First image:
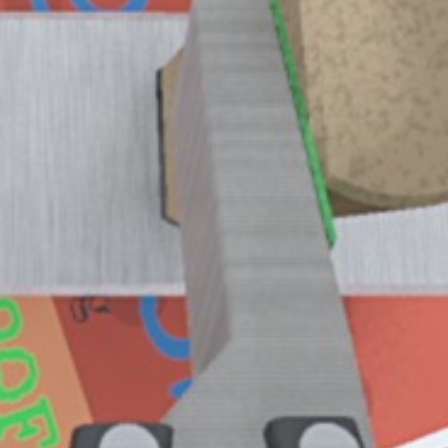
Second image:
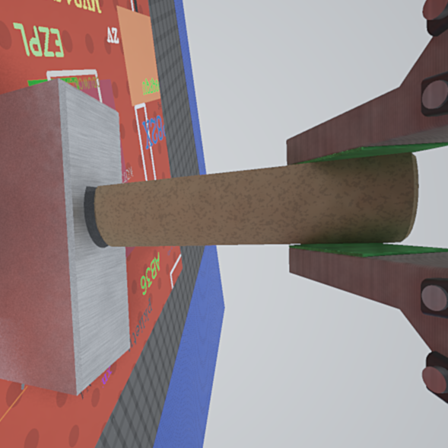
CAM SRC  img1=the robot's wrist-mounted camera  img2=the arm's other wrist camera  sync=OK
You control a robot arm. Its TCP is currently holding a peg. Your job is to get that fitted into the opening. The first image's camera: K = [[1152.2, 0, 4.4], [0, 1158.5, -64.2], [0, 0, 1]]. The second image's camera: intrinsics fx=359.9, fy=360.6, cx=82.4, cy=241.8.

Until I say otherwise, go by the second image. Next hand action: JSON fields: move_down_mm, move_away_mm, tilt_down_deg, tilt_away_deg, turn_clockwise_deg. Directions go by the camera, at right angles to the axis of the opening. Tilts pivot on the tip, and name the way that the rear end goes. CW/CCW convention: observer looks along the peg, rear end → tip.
{"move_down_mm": 0.0, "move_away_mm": 0.1, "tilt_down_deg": 0, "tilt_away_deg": 0, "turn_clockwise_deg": 0}
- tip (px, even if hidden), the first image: [213, 141]
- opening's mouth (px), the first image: [209, 143]
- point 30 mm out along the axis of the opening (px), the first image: [248, 123]
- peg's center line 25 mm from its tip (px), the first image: [245, 124]
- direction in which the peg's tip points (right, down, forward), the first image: [-0.02, 0.27, 0.96]
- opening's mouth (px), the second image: [102, 209]
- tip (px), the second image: [110, 209]
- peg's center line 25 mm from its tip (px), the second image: [171, 205]
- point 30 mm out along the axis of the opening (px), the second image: [174, 205]
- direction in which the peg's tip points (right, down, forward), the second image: [-0.87, 0.02, 0.49]
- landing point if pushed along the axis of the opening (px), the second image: [102, 209]
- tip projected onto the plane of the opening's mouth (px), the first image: [209, 143]
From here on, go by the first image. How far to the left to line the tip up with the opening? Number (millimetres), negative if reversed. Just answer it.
0.0
